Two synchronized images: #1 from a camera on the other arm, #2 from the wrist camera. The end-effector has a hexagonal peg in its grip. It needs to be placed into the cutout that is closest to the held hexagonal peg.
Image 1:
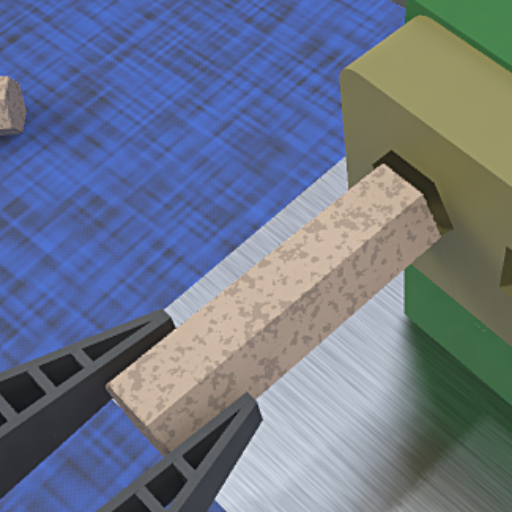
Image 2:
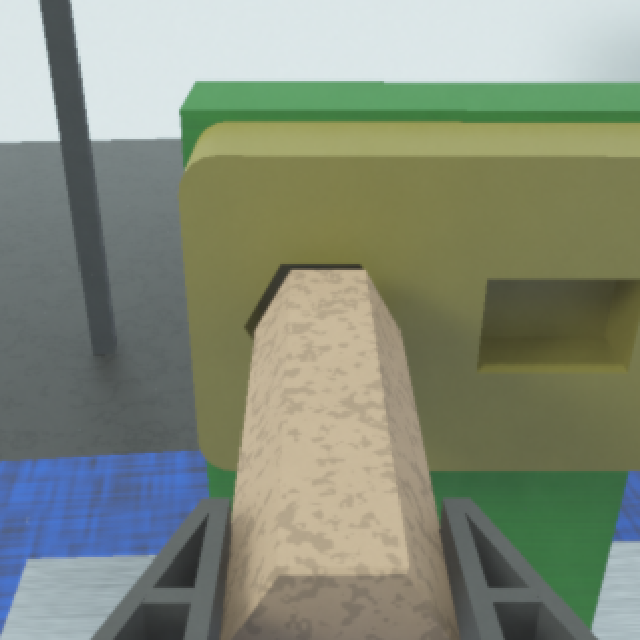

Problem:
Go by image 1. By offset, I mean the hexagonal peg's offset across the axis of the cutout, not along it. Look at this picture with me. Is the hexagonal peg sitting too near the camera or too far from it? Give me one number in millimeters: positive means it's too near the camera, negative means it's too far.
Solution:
+3 mm

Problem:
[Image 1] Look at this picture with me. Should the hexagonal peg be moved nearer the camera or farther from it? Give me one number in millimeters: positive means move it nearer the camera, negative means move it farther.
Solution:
-3 mm
